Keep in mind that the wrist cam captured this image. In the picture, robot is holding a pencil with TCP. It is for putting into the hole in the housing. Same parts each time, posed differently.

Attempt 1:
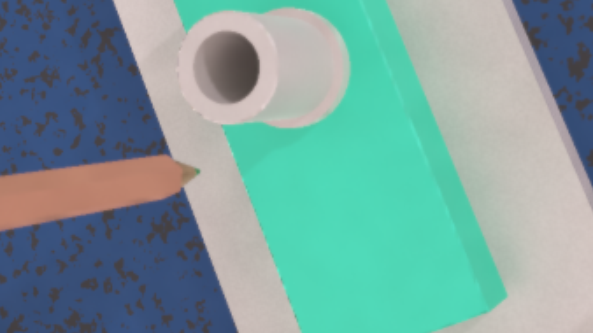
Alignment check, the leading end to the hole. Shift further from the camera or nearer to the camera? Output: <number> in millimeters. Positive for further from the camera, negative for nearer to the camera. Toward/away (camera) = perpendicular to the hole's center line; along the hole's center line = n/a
-3.2
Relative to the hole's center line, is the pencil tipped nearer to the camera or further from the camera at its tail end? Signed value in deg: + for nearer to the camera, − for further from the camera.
-3
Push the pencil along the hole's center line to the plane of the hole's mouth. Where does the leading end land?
(218, 167)
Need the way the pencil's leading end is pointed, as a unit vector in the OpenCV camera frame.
[0.42, -0.01, 0.91]
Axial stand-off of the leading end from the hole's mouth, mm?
8.3 mm

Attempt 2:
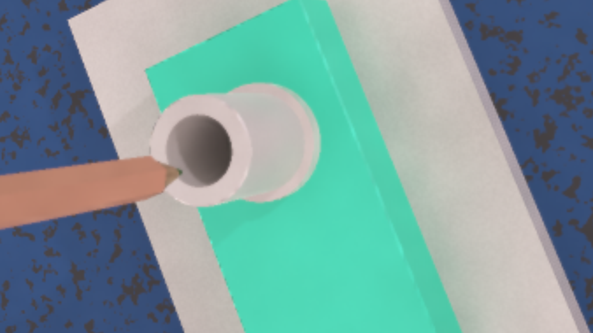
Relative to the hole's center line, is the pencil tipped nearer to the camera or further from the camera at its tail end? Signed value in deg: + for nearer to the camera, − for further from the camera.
-3
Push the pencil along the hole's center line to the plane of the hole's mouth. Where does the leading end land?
(200, 168)
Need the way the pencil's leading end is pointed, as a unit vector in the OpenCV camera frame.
[0.39, -0.01, 0.92]
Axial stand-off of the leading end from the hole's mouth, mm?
8.4 mm

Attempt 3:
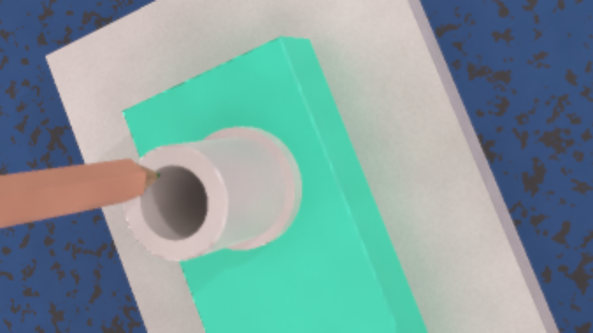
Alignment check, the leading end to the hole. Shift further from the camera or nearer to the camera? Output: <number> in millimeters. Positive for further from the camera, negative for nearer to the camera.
-1.9
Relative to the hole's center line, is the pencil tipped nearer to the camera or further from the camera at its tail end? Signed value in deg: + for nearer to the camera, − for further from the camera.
0
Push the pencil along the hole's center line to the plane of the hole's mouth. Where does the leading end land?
(159, 174)
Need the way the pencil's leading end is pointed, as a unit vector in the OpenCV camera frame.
[0.34, 0.00, 0.94]
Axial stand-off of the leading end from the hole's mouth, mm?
0.1 mm

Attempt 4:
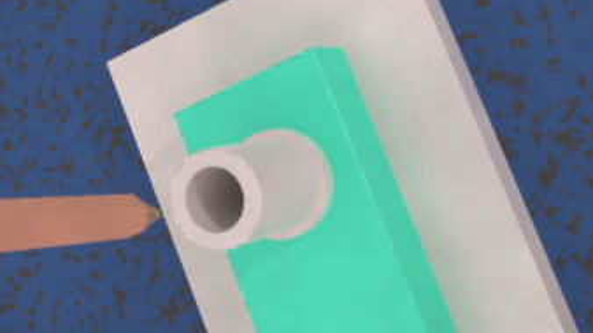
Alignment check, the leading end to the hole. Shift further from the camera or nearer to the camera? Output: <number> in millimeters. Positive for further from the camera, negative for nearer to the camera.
4.2
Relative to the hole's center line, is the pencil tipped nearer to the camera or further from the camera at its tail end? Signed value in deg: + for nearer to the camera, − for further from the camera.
5
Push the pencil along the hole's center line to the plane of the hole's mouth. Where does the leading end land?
(231, 196)
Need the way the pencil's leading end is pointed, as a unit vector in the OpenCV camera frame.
[0.35, 0.07, 0.93]
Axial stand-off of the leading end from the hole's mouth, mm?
28.1 mm

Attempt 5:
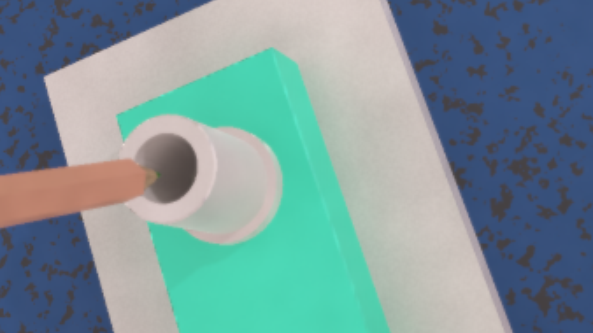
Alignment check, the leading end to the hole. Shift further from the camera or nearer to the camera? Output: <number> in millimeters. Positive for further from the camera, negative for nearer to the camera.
4.3
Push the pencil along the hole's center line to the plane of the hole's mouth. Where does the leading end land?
(181, 181)
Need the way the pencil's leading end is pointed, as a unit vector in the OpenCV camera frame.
[0.34, 0.00, 0.94]
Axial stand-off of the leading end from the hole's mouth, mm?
10.4 mm

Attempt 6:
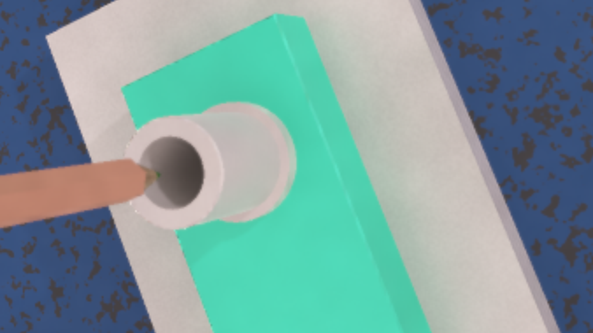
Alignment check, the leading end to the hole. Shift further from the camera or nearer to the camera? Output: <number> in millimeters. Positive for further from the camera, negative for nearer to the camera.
0.0
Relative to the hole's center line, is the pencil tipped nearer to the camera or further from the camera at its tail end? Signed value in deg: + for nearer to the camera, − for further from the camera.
0
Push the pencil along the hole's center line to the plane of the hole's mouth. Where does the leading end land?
(170, 172)
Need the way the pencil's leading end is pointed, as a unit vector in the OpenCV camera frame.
[0.34, 0.00, 0.94]
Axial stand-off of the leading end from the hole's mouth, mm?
4.9 mm

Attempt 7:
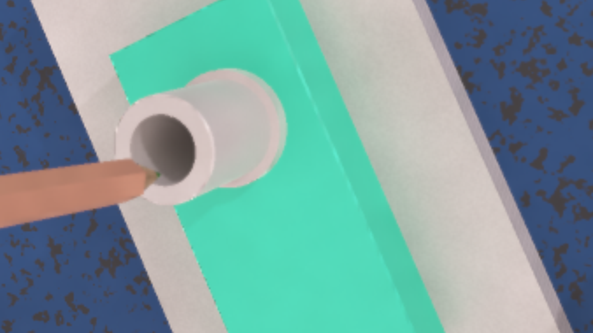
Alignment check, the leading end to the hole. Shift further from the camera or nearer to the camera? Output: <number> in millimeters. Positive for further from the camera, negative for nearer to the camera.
1.0
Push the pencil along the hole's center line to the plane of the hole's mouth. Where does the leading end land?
(174, 168)
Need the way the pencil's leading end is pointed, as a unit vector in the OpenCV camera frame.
[0.34, 0.00, 0.94]
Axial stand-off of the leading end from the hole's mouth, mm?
6.6 mm

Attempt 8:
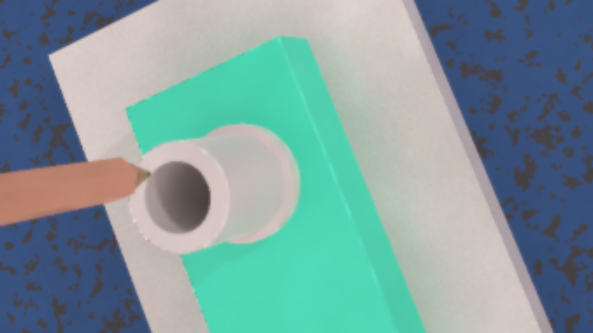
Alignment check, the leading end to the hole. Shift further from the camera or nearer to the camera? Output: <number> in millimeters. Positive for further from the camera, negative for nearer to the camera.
-1.4
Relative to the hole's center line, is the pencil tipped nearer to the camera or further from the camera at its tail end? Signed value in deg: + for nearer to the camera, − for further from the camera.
1
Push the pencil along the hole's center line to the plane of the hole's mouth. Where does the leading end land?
(165, 170)
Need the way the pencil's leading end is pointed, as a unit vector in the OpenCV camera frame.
[0.33, 0.00, 0.95]
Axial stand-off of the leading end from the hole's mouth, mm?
6.6 mm
